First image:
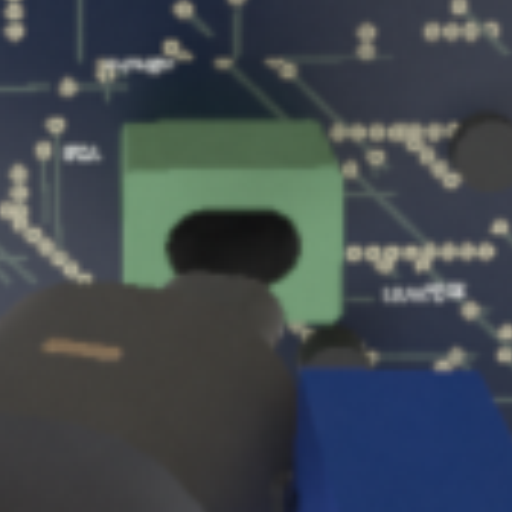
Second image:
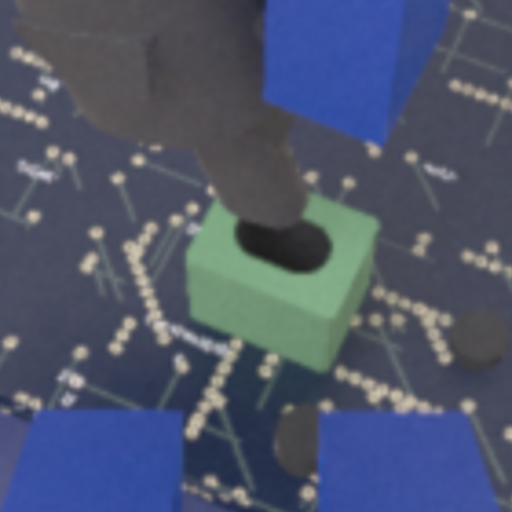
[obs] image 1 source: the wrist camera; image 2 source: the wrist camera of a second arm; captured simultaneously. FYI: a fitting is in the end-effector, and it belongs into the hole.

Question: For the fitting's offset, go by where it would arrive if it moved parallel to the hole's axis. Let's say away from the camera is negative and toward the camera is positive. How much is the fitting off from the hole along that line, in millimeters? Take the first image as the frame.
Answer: -1.3 mm

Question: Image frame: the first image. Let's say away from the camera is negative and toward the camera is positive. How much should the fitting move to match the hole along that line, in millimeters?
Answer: +1.3 mm

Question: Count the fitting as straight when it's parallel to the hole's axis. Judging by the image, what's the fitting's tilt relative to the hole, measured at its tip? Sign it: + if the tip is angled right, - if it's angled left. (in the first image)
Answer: 18°

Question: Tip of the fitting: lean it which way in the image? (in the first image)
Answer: Left
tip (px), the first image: [225, 305]
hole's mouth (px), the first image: [233, 247]
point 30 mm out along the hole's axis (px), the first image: [264, 384]
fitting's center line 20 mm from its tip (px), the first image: [159, 402]
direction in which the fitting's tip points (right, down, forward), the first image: [0.30, -0.29, 0.91]
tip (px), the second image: [267, 204]
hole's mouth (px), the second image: [283, 239]
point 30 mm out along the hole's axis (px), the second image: [290, 99]
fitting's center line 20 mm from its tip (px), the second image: [215, 92]
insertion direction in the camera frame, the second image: [-0.02, 0.48, 0.88]
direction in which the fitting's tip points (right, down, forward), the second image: [0.27, 0.56, 0.78]
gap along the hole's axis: 9.9 mm
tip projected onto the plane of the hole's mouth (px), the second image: [266, 246]
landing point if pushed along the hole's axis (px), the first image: [217, 264]
